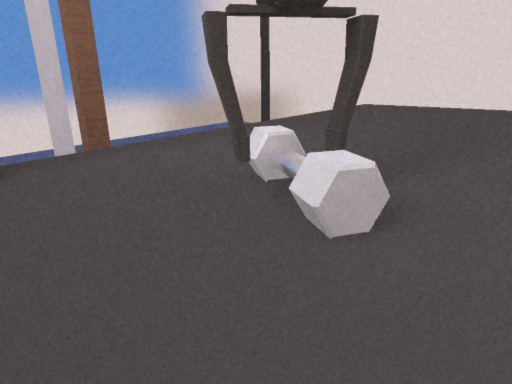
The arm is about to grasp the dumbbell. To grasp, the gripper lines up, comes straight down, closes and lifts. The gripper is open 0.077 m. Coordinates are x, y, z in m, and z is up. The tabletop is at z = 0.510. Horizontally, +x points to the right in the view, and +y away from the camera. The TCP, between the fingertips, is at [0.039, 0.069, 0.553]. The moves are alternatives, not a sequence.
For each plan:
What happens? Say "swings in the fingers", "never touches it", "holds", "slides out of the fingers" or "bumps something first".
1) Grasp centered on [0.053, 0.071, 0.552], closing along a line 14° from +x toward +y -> never touches it
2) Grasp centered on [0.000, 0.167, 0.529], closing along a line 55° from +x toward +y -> slides out of the fingers
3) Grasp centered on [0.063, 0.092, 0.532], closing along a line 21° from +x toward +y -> holds
